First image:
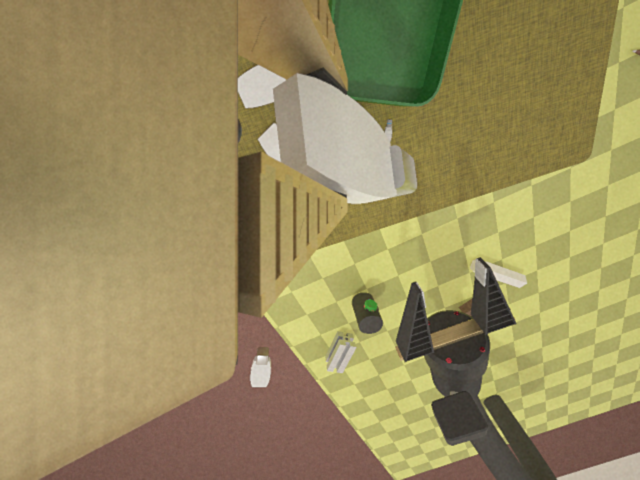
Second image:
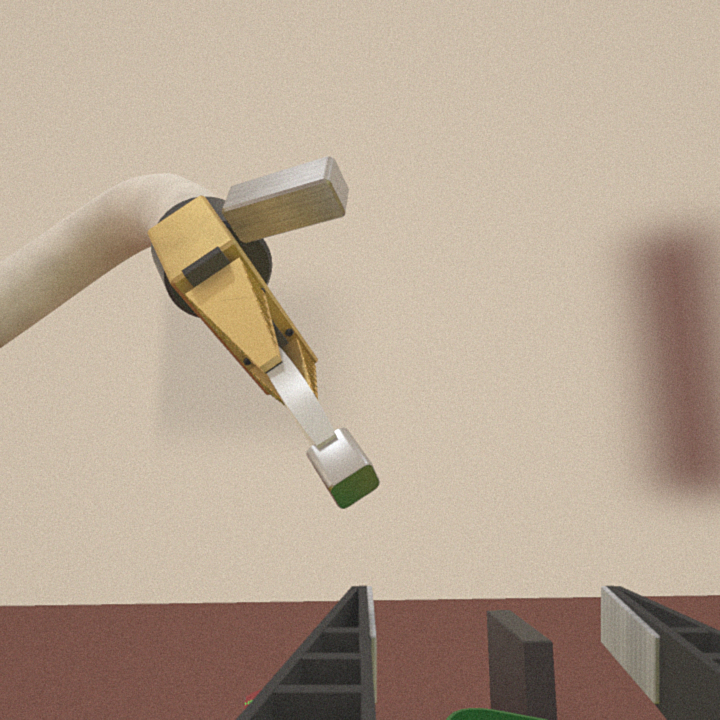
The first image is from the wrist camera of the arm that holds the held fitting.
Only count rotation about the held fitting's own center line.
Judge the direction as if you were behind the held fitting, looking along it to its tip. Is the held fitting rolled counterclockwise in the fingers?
yes

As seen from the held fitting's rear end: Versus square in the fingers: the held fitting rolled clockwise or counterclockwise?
counterclockwise

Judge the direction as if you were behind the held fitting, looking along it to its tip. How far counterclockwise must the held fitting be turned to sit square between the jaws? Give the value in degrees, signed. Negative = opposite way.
-7

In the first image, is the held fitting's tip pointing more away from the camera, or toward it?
away

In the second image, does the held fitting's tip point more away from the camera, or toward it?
toward

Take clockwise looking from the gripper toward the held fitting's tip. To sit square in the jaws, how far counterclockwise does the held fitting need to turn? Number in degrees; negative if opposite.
-7
